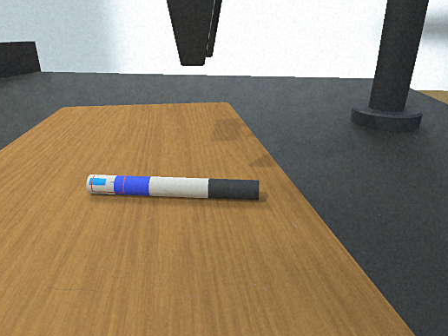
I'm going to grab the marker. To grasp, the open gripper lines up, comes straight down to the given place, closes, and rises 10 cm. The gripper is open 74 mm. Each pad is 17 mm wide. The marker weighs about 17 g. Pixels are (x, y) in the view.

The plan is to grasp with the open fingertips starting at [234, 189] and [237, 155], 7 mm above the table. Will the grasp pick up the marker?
No.
